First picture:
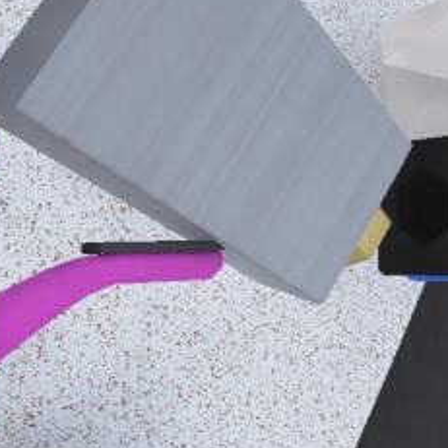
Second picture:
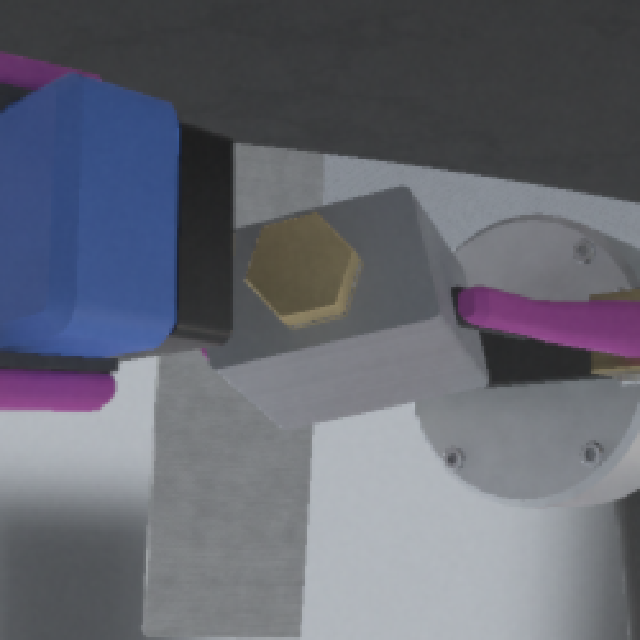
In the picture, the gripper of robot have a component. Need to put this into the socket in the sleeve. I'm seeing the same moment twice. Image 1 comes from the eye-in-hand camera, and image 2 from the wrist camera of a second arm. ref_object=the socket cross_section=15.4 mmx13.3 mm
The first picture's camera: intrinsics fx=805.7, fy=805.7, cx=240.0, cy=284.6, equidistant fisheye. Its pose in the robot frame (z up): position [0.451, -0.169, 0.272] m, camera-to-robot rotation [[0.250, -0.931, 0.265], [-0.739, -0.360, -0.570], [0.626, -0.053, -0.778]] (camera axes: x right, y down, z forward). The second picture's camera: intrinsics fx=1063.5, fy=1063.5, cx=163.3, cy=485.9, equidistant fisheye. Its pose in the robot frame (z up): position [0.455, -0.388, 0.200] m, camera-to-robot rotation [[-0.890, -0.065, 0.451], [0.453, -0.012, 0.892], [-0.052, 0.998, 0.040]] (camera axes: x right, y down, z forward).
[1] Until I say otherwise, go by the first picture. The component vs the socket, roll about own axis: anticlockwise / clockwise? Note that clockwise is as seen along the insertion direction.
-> clockwise

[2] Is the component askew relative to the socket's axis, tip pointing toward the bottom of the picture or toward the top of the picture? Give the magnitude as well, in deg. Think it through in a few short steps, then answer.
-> Tip at [357, 235]
50 mm back along its center line: [153, 57]
If it were straight, that would be at [111, 238]
The difference has a component of 184.7 px toward the top of the picture
At about 7.09 px/mm, that's 184.7 / 7.09 = 26.1 mm
Its rear end leans asin(26.1 / 50) = 31° that way, so its tip points toward the bottom of the picture
So: 31° down

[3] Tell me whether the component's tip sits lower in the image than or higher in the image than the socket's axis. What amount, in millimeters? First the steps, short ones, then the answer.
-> Tip at [357, 235], socket at [423, 206]
Gap along the axis ≈ 18.2 mm
Pushed straight in, it lands at [419, 235]
Its miss has a component of 28.7 px toward the bottom of the picture
Scale that way ≈ 5.18 px/mm
Offset = 28.7 / 5.18 = 5.5 mm
So: 5.5 mm lower

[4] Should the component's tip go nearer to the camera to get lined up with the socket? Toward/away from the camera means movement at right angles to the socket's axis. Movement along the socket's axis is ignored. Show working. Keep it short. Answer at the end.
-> The first picture: tip at [357, 235], socket at [423, 206]
The second picture: tip at [298, 264], socket at [160, 255]
Let g be the gap along the axis, d the offset away from the first picture's camera, and s the offset downward in the first picture
s ≈ 5.5 mm
In the first picture it looks 11.5 mm out along the axis: 0.6 g + 0.8 d - 0.02 s = 11.5
In the second picture it looks 17.4 mm out along the axis: 0.79 g - 0.21 d + 0.57 s = 17.4
Solving: g = 18.3 mm, d = 0.8 mm
So: yes

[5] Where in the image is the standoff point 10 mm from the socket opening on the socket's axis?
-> [391, 205]

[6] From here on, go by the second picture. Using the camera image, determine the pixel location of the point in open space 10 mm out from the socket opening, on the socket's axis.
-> [221, 269]

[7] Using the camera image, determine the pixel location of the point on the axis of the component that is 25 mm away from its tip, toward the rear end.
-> [333, 303]

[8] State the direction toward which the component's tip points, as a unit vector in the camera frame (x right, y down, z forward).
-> [-0.33, -0.03, -0.94]

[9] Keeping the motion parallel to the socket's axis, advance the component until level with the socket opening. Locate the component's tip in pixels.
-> [190, 238]

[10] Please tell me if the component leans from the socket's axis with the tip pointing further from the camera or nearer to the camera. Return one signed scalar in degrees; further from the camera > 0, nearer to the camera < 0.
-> -30

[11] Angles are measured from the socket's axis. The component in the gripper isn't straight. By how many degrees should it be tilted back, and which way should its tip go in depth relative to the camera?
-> 30°, tip away from the camera
